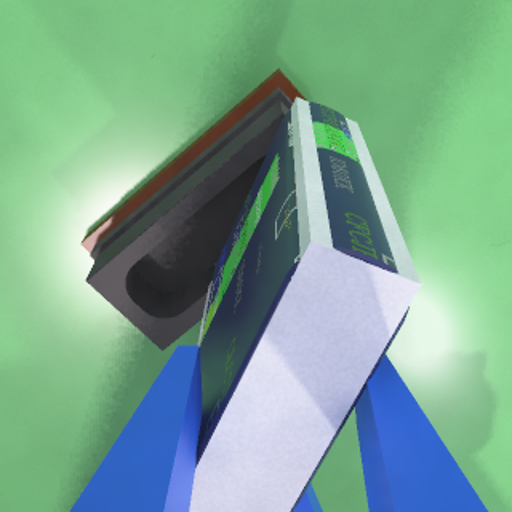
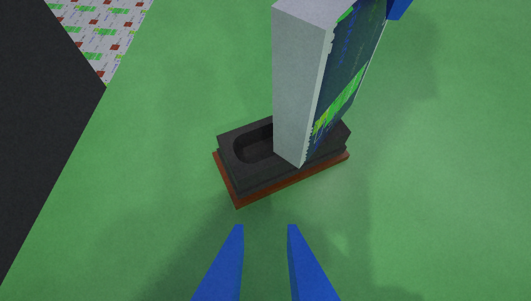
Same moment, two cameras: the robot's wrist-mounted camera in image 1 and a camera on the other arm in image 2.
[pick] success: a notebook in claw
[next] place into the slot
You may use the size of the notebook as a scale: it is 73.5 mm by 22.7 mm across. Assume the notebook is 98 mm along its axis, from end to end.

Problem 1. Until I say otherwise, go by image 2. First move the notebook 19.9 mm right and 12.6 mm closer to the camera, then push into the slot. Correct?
No. That move goes the wrong way. Swing the notebook's tail end 3° right and 2° farther from the camera, pivoting on its leading end. Twist it 26° clockwise, as seen from its tail end. Shift the notebook 19.9 mm left and 12.6 mm closer to the camera. Then slide it straight in.

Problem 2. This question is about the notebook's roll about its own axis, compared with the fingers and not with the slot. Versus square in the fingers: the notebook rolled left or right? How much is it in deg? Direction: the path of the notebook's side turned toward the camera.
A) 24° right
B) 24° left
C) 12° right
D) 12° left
B
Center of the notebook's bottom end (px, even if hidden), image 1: (280, 207)
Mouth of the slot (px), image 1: (219, 238)
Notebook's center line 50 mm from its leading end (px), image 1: (280, 286)
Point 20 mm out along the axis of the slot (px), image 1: (217, 265)
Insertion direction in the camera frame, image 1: [-0.05, -0.29, 0.96]
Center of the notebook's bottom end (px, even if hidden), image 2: (316, 122)
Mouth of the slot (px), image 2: (284, 133)
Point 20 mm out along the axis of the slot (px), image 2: (287, 115)
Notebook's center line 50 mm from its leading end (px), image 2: (330, 68)
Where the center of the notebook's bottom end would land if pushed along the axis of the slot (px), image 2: (315, 126)
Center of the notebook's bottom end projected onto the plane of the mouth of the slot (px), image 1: (279, 202)
